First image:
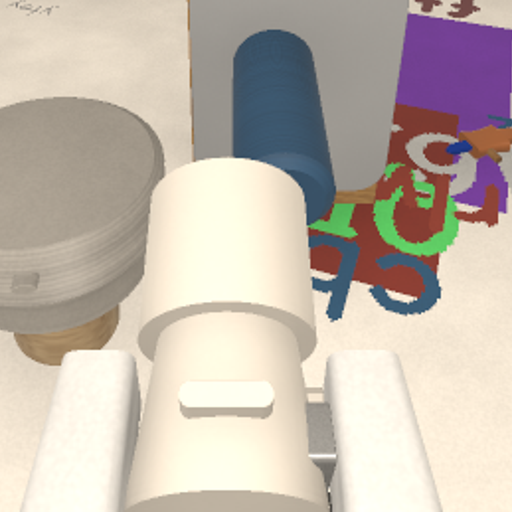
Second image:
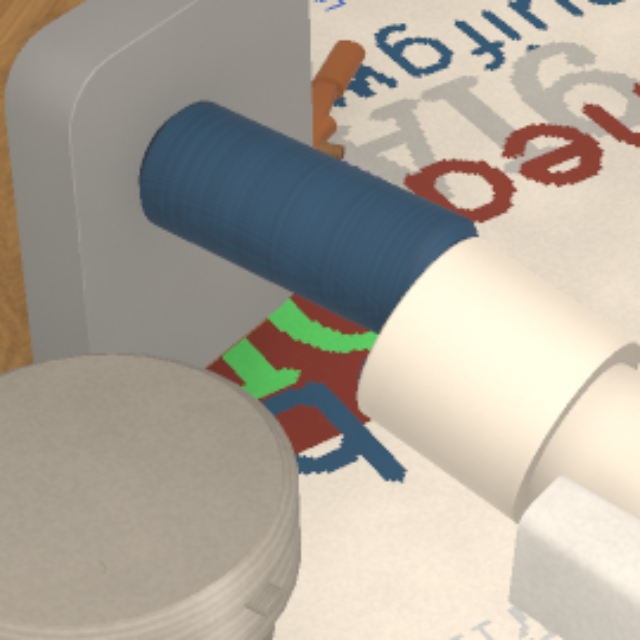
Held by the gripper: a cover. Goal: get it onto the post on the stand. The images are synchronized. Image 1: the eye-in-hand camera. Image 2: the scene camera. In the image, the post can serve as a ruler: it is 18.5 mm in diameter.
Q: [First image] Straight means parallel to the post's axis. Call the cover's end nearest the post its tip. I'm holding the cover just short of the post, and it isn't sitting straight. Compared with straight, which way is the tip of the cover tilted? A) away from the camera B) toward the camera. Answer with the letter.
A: B
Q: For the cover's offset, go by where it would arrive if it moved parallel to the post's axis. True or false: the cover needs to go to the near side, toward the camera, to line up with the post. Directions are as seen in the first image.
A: False
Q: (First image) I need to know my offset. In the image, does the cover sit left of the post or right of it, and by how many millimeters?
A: Left of it, 10 mm
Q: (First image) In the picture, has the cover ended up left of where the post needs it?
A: Yes
